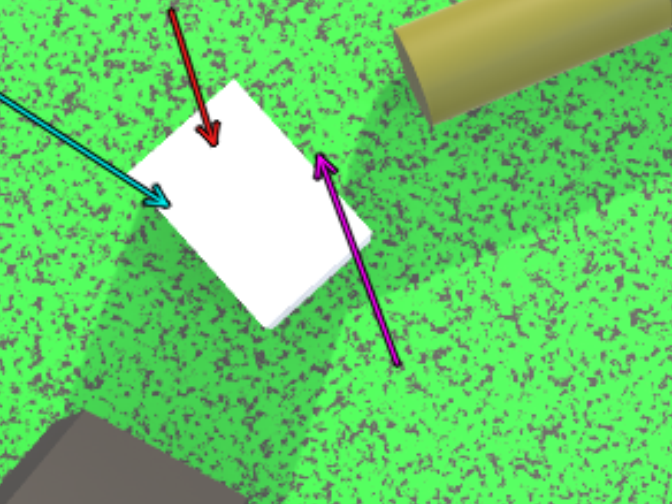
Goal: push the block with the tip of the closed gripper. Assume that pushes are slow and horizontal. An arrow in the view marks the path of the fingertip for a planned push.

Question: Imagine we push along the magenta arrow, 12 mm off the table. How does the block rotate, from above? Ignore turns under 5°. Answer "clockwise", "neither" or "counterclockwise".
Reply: counterclockwise
